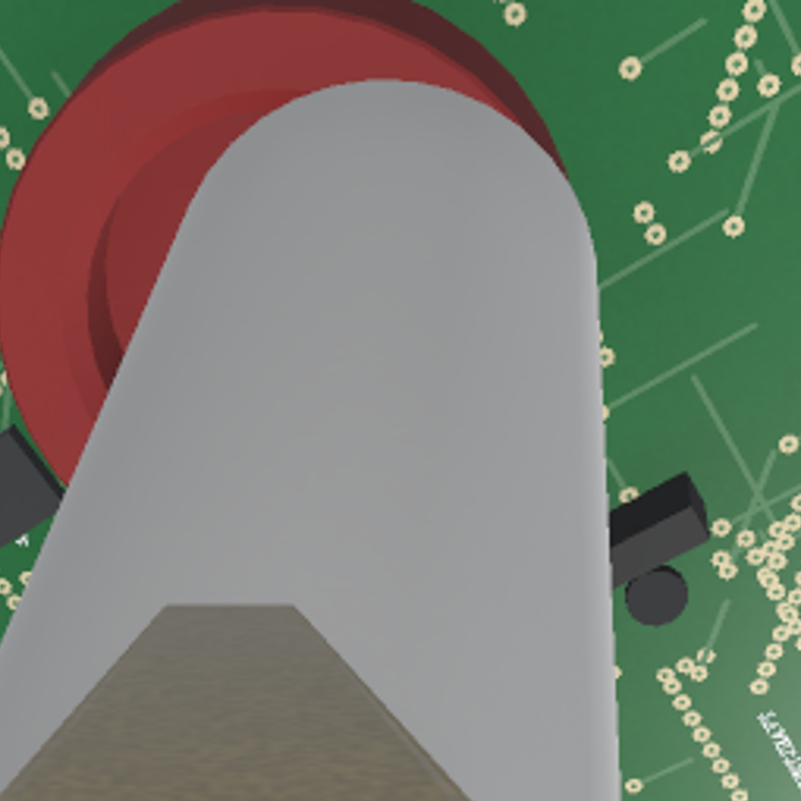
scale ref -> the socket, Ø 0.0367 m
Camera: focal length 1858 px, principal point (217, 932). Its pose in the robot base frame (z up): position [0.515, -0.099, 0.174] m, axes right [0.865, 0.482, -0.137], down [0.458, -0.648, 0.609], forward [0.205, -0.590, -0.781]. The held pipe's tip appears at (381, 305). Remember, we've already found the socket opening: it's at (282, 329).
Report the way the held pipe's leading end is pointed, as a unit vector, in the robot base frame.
[-0.02, 0.04, -1.00]
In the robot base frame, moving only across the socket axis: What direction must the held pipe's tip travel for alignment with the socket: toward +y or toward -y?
-y
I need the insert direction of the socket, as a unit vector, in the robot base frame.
[0.00, 0.00, -1.00]
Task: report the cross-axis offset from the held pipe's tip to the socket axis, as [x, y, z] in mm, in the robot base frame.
[-5.4, -9.0, 0.0]
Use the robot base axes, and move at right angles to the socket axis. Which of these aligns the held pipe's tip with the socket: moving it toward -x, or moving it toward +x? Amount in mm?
-x, 5 mm
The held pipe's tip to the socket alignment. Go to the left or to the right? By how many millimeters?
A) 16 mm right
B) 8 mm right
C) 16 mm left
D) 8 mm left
D
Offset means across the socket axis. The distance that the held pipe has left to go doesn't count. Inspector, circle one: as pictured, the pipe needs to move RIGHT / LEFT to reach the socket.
Left
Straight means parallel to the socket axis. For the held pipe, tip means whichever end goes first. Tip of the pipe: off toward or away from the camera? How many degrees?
Toward, 2°
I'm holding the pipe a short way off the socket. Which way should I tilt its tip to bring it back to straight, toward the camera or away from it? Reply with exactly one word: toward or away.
away
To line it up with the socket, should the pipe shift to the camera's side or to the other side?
the other side
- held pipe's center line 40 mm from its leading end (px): (340, 529)
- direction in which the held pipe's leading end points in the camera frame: [0.14, -0.64, 0.76]
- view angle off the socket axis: 21°
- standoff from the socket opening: 7 mm
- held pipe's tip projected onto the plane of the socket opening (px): (386, 276)
